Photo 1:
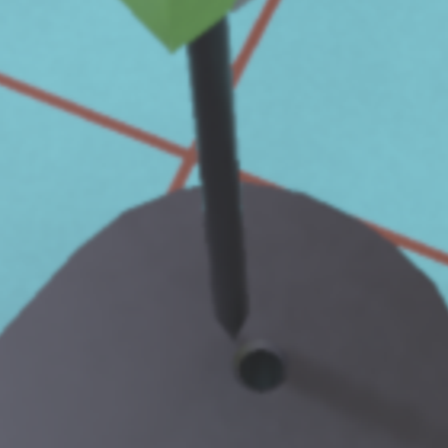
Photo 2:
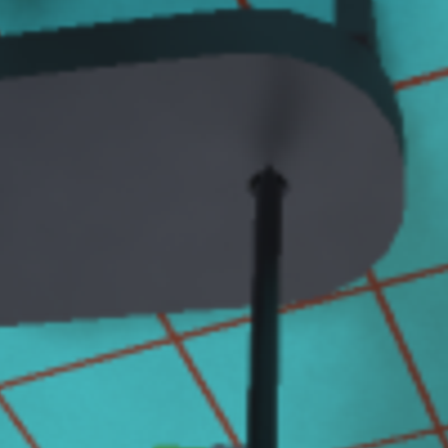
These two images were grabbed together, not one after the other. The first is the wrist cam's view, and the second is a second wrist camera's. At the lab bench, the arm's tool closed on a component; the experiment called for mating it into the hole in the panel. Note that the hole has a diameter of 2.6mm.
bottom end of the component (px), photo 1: [233, 337]
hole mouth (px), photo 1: [261, 366]
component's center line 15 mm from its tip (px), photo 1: [221, 198]
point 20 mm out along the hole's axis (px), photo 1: [254, 195]
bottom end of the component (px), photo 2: [269, 165]
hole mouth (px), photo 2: [268, 187]
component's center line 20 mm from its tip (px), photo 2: [265, 319]
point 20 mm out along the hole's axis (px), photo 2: [256, 351]
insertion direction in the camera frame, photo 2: [0.06, -0.75, 0.66]
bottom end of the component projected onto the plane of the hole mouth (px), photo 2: [269, 164]
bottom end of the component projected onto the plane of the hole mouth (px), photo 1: [233, 338]
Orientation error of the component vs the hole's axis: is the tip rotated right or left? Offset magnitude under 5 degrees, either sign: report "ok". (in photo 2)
ok
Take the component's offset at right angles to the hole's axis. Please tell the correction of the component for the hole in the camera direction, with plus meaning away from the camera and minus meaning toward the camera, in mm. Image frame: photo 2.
+2 mm
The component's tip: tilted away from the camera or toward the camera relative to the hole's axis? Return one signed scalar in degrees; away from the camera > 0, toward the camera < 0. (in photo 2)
+3
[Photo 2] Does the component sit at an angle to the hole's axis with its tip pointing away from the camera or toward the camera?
away
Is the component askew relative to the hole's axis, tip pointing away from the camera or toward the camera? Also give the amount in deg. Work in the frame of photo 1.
3 degrees toward
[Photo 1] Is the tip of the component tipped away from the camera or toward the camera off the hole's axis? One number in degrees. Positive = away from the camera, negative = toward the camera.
-3
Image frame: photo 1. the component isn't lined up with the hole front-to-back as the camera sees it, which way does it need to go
forward, toward the camera
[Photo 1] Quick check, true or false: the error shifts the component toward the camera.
False
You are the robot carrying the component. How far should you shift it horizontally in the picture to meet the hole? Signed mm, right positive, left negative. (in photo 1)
+2 mm
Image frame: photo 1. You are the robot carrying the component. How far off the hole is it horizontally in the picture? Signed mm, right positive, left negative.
-2 mm
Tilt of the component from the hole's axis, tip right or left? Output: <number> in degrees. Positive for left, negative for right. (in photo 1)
-1
